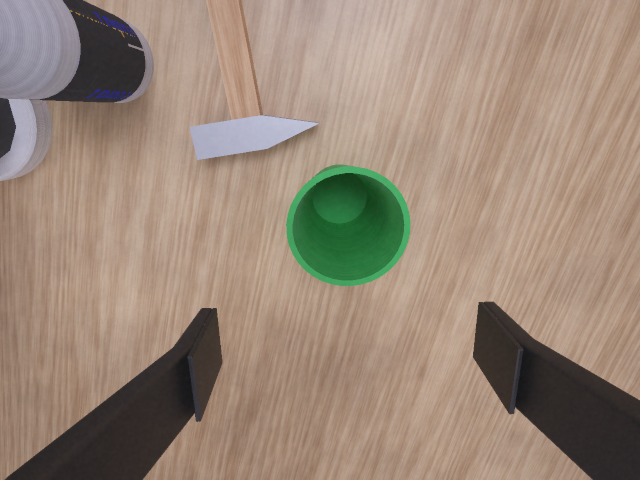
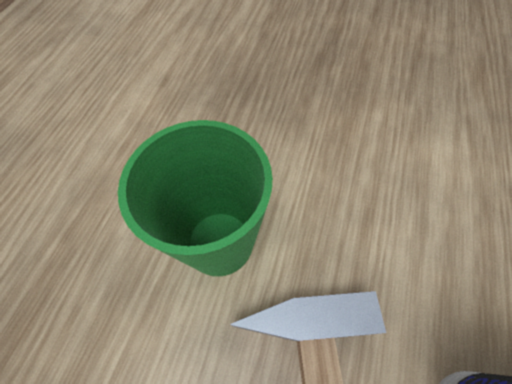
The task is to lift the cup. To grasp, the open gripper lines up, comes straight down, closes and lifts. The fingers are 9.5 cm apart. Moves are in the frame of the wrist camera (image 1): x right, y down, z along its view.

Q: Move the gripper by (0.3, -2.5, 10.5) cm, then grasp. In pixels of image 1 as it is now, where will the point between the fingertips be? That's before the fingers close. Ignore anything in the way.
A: (341, 255)

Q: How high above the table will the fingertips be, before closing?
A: 6.4 cm

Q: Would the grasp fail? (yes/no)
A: no
